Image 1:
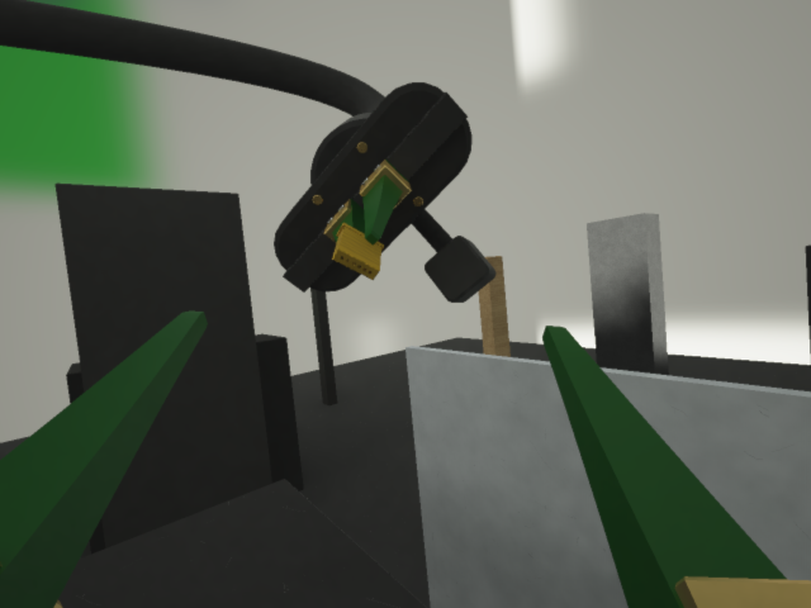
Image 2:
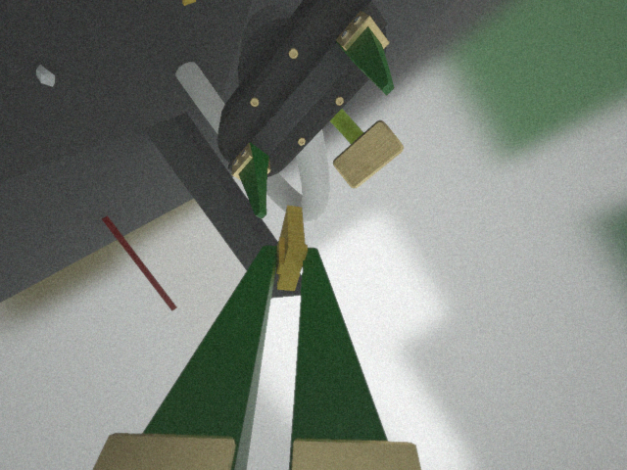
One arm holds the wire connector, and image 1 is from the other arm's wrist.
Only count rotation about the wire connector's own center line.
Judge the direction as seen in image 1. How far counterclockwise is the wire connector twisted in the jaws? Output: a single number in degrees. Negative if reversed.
12
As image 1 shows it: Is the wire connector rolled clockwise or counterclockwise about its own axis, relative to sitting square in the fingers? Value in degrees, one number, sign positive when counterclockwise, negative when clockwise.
12
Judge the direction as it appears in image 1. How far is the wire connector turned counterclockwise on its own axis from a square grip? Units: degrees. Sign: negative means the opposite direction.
12
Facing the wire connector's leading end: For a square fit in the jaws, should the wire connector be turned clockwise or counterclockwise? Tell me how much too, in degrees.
12 degrees clockwise
